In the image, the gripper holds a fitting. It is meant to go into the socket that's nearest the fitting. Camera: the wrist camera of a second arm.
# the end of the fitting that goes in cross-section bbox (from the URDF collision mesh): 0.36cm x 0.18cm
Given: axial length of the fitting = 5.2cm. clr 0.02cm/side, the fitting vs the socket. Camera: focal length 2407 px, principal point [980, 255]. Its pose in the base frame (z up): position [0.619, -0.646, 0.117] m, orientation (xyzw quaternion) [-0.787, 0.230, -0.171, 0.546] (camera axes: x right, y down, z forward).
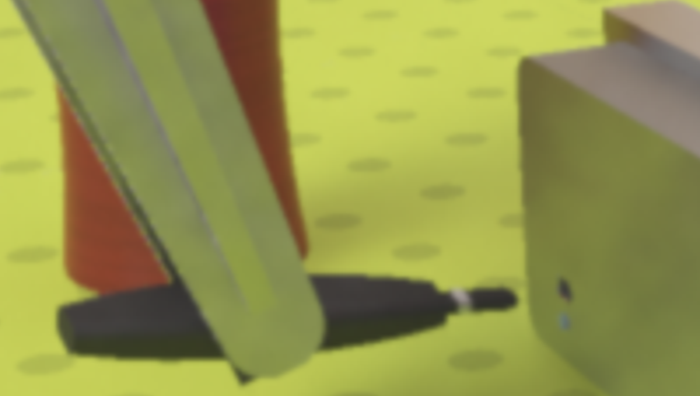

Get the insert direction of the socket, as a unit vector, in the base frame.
[1.00, 0.00, 0.00]
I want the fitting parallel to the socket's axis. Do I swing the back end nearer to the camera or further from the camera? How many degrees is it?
5° further
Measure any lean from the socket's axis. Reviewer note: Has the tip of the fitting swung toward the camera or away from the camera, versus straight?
The tip has swung 5° away from the camera.
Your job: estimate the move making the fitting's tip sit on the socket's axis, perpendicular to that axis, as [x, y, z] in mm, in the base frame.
[0.0, 2.7, -1.3]
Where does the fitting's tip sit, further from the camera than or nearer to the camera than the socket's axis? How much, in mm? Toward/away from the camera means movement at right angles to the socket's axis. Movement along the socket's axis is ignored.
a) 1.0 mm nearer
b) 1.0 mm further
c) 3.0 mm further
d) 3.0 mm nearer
d
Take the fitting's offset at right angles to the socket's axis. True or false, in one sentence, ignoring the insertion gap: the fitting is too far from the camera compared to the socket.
False, it is not too far from the camera.
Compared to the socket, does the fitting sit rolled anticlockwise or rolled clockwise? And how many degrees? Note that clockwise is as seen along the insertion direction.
Hard to tell from this view: probably between 19° clockwise and 35° anticlockwise. A closer look or another angle would help.
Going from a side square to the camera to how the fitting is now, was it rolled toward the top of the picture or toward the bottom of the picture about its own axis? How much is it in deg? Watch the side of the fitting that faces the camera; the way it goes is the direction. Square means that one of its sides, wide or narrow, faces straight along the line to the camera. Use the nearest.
Can't tell exactly from this view: somewhere between 9° down and 63° down. A closer look or another angle would help.
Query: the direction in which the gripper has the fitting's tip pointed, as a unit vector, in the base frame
[0.99, 0.04, -0.14]
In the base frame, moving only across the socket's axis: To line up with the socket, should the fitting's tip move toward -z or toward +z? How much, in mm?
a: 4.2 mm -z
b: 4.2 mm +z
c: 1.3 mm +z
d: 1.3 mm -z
d
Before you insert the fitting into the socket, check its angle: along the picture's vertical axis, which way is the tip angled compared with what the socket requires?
Down
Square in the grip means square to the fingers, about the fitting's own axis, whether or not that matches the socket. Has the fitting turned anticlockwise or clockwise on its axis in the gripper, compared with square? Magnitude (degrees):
Hard to tell from this view: probably between 24° clockwise and 29° anticlockwise. A closer look or another angle would help.
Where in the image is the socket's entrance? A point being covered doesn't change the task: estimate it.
[564, 289]
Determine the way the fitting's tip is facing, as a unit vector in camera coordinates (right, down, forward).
[0.80, -0.06, 0.60]
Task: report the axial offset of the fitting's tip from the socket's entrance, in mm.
7.5
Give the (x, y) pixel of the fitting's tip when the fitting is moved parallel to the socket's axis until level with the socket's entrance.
[573, 286]
